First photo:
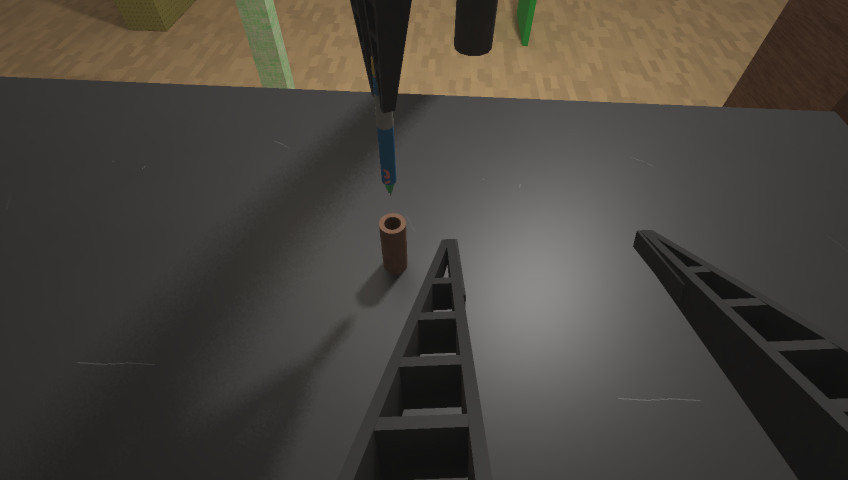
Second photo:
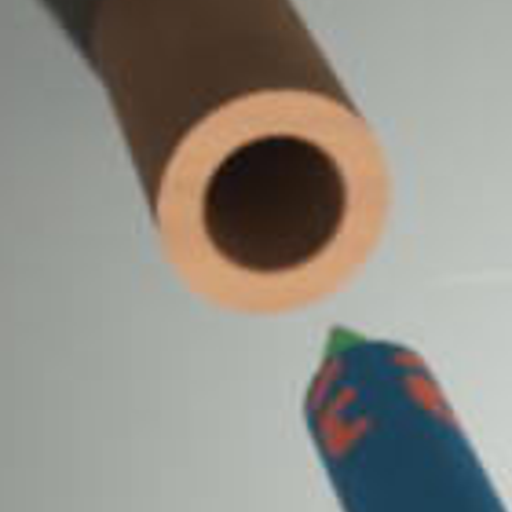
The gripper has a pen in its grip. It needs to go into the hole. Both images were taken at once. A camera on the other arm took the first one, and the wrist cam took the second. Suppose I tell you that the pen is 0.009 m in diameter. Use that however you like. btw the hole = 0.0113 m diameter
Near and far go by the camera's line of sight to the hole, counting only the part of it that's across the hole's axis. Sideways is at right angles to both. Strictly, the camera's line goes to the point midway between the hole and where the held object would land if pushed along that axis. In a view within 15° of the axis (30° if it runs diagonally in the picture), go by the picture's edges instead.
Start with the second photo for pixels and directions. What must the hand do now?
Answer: It's lined up and straight, so guide it straight in.
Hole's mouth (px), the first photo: (392, 223)
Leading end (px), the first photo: (390, 195)
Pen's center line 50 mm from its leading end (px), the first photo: (385, 129)
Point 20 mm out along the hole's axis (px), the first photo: (390, 202)
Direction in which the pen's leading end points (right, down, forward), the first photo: [-0.01, 0.63, 0.77]
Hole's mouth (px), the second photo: (273, 204)
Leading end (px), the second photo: (335, 330)
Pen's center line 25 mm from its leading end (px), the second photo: (406, 478)
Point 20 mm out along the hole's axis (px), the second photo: (317, 296)
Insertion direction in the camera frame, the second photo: [-0.01, -0.52, 0.85]
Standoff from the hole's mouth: 27 mm
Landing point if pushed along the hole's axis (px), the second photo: (275, 204)
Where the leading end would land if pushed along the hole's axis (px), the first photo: (392, 223)
